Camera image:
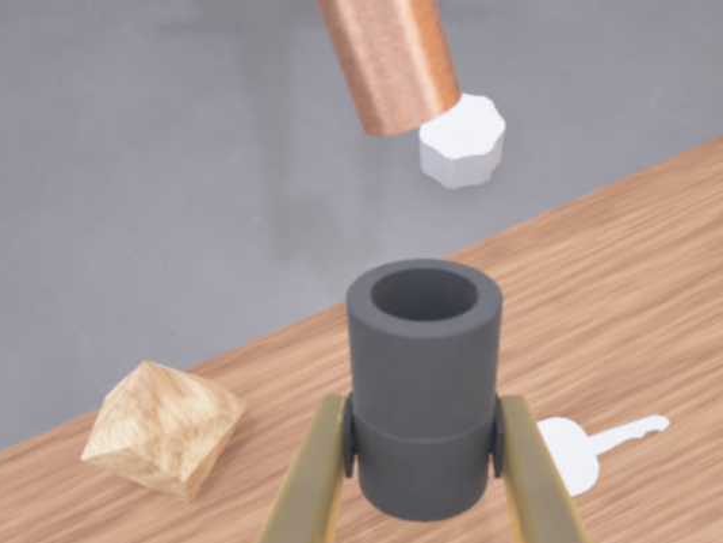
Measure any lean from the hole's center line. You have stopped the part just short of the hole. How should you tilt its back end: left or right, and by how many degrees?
Right, 18°
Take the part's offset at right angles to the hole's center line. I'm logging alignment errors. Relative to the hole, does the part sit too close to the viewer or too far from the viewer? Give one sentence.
It sits too far from the viewer.
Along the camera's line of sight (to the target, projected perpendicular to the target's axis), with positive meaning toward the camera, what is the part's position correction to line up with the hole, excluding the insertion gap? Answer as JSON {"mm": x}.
{"mm": 2.6}
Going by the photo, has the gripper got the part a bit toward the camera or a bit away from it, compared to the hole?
A bit away from the camera, 2.6 mm.
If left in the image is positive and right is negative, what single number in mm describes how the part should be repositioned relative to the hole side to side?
-2.0 mm
